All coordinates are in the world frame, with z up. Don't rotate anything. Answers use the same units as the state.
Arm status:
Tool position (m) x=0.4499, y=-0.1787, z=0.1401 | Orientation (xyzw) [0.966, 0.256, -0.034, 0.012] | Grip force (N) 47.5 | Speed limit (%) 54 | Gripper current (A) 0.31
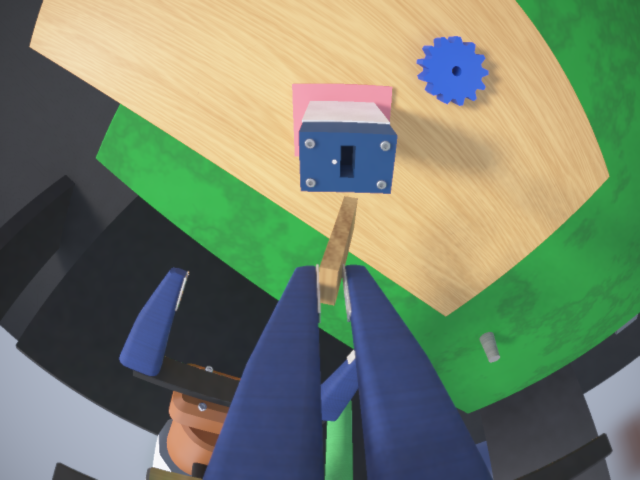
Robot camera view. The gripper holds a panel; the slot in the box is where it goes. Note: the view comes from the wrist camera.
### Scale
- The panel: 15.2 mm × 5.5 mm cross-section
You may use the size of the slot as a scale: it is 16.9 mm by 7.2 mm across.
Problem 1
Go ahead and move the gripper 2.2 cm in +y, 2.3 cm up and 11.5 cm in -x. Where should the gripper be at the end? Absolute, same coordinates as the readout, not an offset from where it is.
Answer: x=0.3349, y=-0.1567, z=0.1631
